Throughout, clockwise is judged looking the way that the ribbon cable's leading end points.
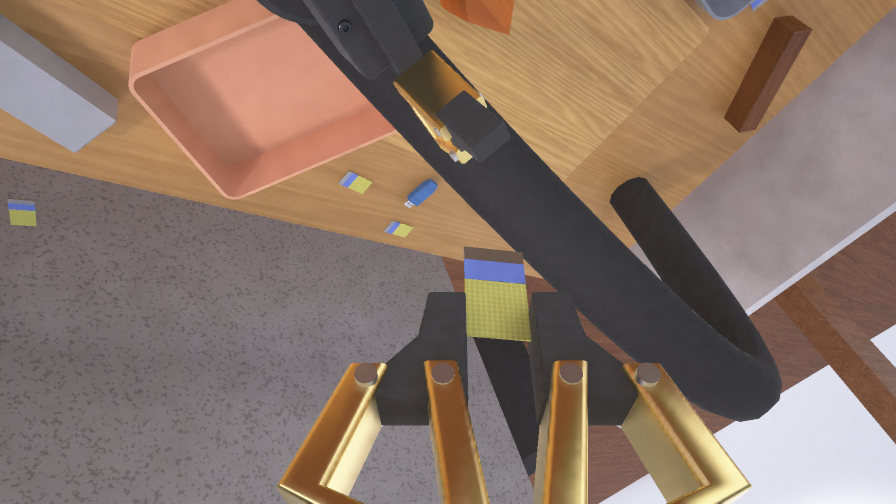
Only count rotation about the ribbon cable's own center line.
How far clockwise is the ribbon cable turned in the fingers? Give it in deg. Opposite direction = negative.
9.0
